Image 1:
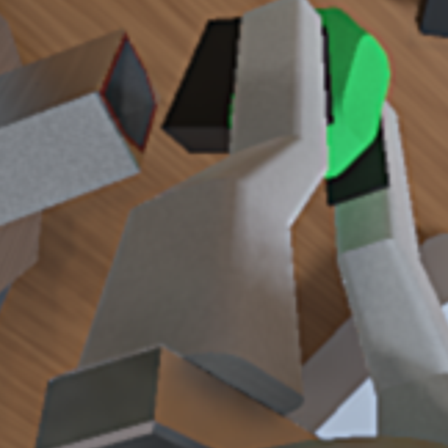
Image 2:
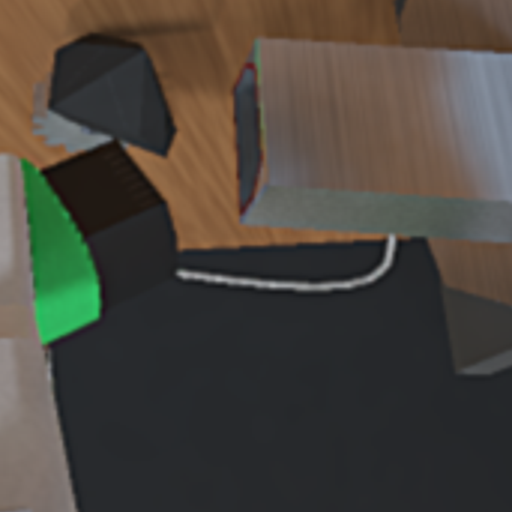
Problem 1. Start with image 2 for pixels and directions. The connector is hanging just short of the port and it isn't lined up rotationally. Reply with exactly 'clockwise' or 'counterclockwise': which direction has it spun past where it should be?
counterclockwise
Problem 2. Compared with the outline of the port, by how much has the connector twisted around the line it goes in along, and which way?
Anticlockwise, 22°.
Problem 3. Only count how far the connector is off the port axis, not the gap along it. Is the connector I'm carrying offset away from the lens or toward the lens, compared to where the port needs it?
It's offset toward the lens.
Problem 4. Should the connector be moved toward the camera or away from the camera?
away from the camera
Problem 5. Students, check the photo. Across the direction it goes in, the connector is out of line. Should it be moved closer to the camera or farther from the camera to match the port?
Farther
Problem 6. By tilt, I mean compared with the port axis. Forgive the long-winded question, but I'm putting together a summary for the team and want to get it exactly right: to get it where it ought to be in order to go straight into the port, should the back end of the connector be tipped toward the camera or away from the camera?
Away
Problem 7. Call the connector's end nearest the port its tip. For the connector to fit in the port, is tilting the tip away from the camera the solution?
No
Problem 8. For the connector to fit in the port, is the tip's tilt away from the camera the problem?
Yes
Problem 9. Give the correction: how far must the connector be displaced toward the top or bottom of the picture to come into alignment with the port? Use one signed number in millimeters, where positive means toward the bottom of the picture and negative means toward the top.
-11.5 mm
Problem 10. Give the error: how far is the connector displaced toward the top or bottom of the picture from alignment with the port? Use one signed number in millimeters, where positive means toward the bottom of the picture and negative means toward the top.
+11.5 mm
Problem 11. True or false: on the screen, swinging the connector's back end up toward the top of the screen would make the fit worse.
False
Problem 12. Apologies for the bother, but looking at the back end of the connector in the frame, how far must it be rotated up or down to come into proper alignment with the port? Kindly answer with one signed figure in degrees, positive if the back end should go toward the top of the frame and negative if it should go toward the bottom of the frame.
+26°
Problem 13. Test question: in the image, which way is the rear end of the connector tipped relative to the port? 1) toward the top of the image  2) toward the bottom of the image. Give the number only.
2
